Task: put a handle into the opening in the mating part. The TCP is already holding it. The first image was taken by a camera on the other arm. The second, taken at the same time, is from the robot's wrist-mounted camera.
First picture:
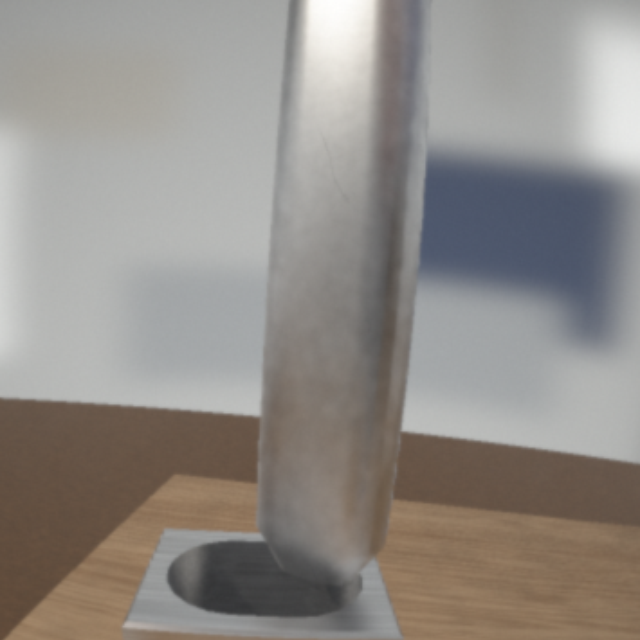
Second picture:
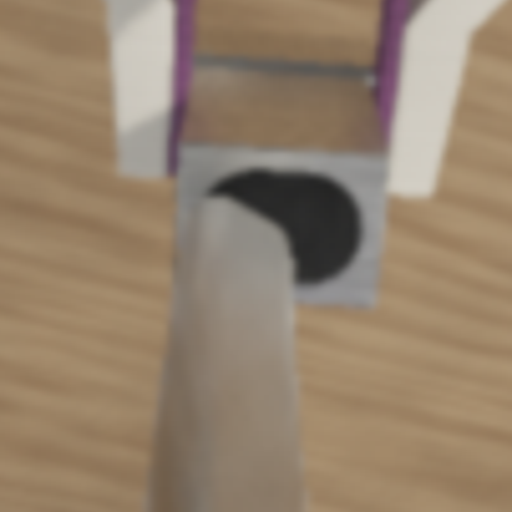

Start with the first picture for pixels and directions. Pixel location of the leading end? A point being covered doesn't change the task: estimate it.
(316, 568)
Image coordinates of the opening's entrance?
(265, 574)
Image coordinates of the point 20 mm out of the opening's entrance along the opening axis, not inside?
(275, 357)
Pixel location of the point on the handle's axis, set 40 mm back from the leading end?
(352, 114)
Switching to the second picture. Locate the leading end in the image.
(236, 228)
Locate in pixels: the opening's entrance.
(280, 228)
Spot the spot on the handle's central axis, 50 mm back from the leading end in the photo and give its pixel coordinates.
(228, 442)
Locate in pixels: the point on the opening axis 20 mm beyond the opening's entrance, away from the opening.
(283, 296)
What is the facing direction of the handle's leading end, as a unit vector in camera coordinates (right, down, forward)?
[-0.04, -0.37, 0.93]
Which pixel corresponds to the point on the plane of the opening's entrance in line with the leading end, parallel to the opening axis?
(236, 226)
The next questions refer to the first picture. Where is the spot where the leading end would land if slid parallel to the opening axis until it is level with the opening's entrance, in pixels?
(315, 576)
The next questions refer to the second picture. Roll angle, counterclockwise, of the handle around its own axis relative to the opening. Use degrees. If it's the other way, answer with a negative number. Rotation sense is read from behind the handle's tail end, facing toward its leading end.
-27.8
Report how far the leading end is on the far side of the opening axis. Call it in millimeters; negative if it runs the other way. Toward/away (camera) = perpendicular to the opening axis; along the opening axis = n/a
-0.3
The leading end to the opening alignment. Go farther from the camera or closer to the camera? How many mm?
farther, 0.3 mm
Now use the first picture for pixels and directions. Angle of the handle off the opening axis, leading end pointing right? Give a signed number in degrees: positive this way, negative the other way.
0.0
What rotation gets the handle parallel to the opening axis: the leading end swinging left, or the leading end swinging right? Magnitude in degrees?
0.0°
